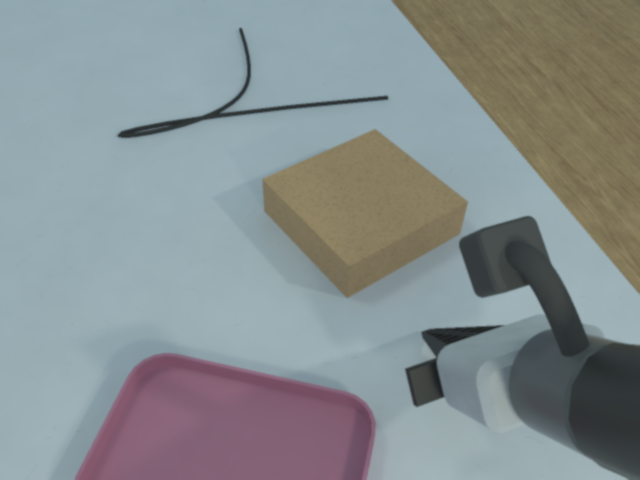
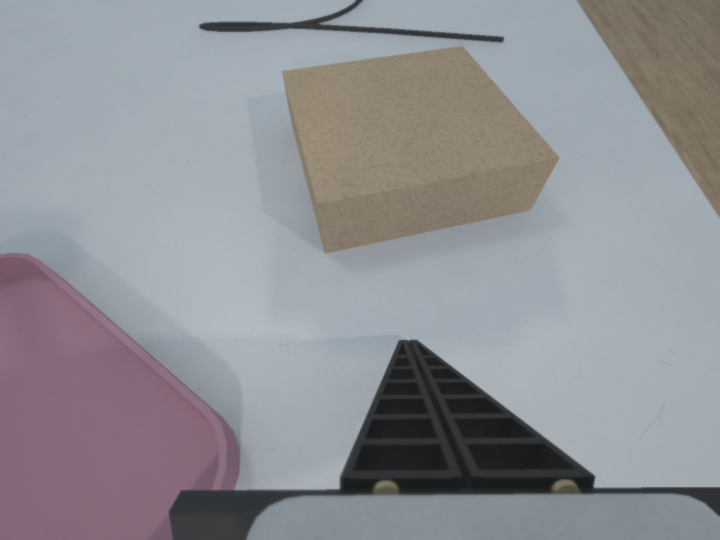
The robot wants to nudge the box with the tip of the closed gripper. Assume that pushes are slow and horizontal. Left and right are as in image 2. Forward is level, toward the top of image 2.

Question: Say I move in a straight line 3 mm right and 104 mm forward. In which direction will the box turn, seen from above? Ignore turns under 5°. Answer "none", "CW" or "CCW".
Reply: none
